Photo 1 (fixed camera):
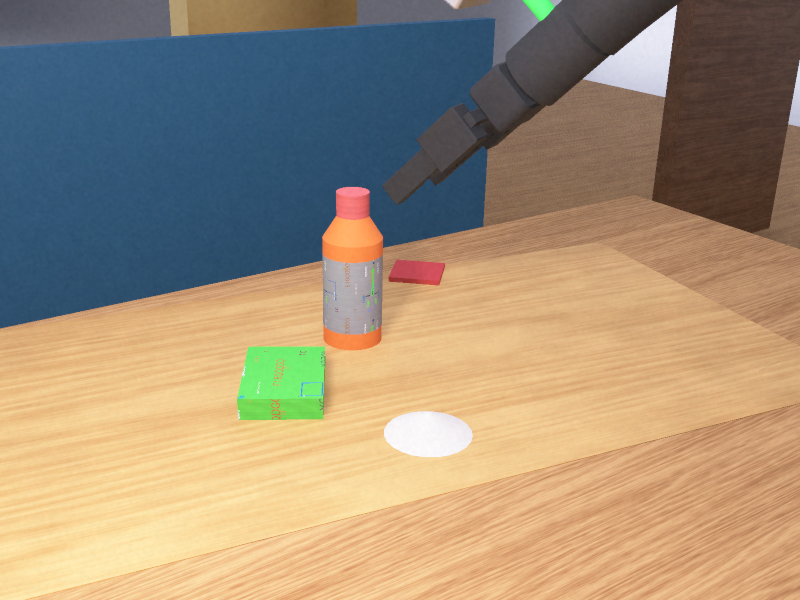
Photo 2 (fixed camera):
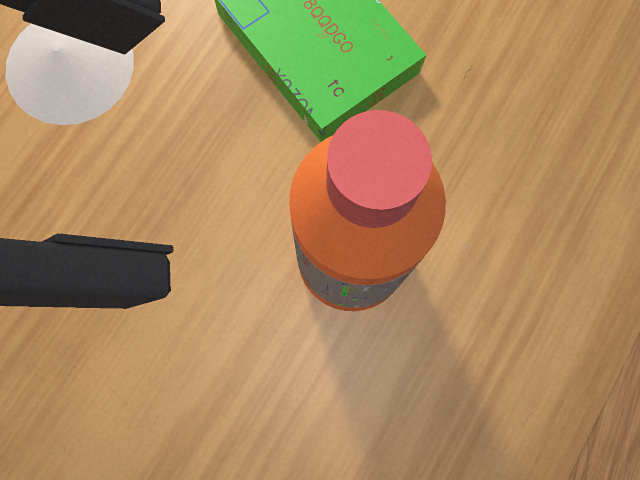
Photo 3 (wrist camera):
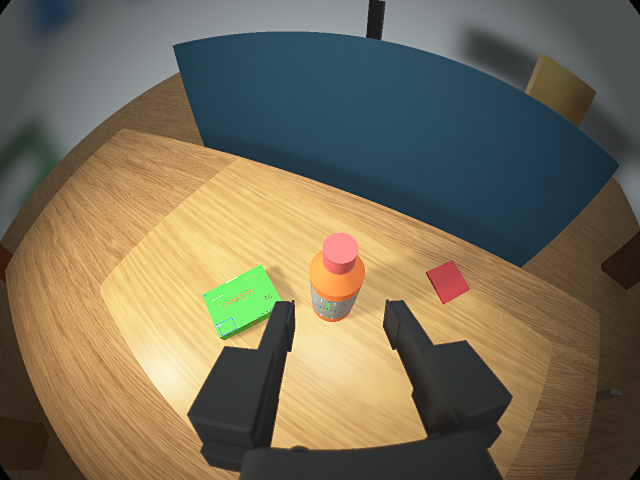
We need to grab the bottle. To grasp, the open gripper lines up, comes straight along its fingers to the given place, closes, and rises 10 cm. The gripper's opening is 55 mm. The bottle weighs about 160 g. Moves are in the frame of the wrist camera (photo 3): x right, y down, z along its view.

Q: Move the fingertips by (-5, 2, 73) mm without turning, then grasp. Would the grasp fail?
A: Yes.

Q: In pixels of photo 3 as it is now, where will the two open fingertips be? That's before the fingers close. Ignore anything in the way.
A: (297, 292) and (358, 292)
